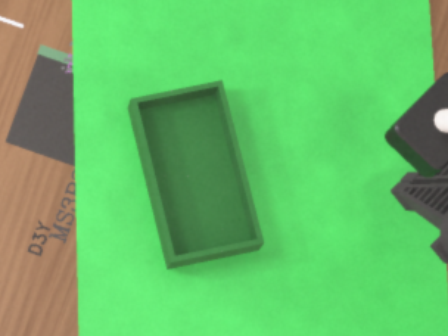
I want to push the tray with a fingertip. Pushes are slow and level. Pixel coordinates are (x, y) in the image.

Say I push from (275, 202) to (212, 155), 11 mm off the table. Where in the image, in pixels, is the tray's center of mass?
(193, 175)

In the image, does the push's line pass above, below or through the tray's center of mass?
Above it

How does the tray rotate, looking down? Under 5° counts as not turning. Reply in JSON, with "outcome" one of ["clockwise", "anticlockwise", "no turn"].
{"outcome": "anticlockwise"}
